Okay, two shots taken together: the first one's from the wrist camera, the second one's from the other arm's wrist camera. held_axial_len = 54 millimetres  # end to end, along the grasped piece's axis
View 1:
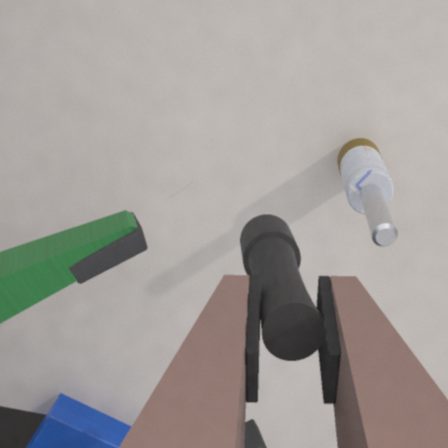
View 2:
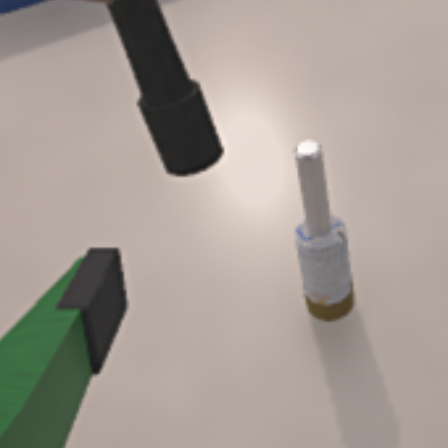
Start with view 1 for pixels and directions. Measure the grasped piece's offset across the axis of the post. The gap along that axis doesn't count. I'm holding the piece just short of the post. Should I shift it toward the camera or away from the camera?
I should shift it away from the camera.
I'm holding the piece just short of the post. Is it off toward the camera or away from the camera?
It's off toward the camera.
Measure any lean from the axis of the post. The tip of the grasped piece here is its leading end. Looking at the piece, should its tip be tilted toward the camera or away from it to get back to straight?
toward
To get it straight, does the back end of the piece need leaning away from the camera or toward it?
Away from the camera
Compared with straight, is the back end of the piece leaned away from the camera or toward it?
Toward the camera
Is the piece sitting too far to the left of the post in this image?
Yes
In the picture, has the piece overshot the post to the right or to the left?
It has overshot to the left.
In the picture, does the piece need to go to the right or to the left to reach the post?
It needs to go to the right.
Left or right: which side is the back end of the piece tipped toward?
Right
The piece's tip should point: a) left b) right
b
